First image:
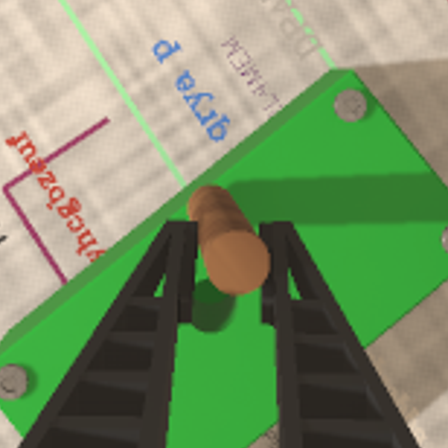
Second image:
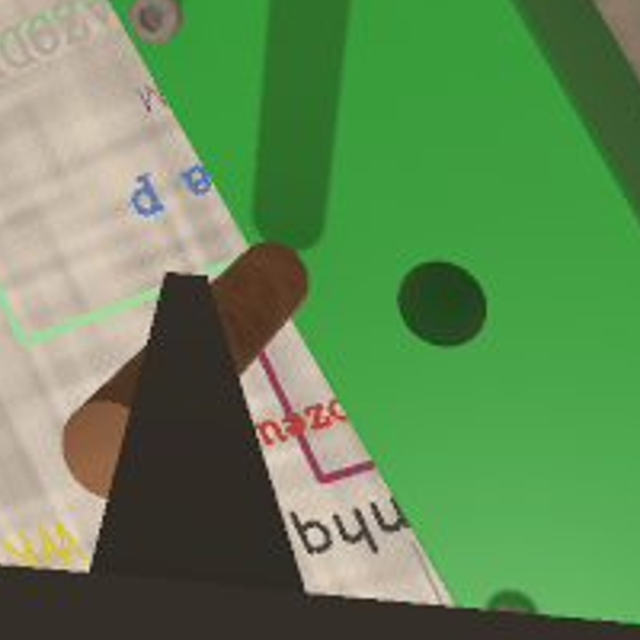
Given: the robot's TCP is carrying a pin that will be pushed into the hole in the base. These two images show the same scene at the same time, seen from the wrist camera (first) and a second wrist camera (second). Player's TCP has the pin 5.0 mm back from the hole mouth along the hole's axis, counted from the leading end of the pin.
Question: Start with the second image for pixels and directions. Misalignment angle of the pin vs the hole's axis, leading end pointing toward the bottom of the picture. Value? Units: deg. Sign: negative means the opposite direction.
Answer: 4
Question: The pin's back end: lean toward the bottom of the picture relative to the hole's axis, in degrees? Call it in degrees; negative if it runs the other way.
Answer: -4
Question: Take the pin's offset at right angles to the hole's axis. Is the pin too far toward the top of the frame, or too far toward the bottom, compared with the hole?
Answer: Too far toward the top
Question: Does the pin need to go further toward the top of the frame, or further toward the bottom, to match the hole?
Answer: Further toward the bottom
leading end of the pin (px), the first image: [211, 208]
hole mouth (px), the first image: [210, 305]
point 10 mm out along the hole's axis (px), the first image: [211, 317]
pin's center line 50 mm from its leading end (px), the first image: [235, 257]
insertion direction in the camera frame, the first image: [-0.04, 0.08, 1.00]
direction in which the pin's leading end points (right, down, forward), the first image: [-0.10, 0.06, 0.99]
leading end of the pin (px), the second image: [272, 279]
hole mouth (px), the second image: [441, 304]
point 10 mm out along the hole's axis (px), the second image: [424, 335]
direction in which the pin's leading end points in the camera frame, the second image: [0.33, -0.12, 0.94]
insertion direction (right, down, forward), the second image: [0.35, -0.18, 0.92]
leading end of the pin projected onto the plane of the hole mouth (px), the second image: [283, 265]
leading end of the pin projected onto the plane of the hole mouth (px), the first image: [210, 205]
